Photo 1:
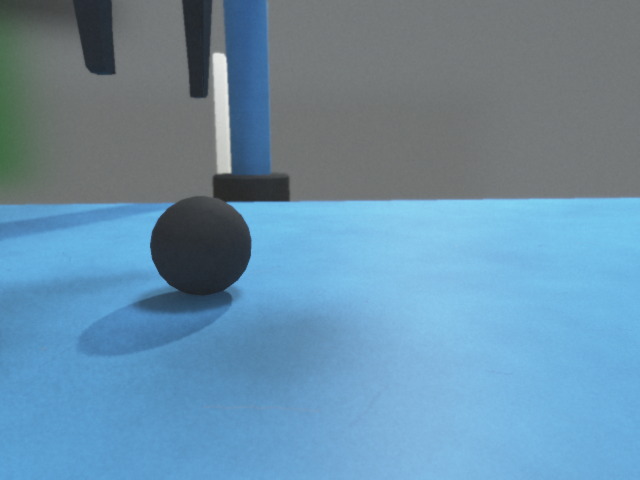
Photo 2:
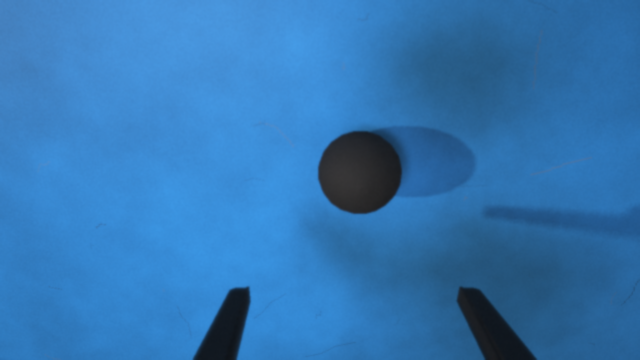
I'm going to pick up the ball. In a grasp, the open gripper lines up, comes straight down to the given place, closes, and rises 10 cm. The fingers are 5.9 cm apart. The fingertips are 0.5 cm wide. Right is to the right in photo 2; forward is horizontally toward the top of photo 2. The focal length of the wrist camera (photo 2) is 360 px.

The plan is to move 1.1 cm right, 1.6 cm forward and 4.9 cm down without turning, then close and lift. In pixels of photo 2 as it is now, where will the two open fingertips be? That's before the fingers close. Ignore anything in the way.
(295, 173) and (446, 173)

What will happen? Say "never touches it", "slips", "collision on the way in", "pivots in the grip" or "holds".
holds
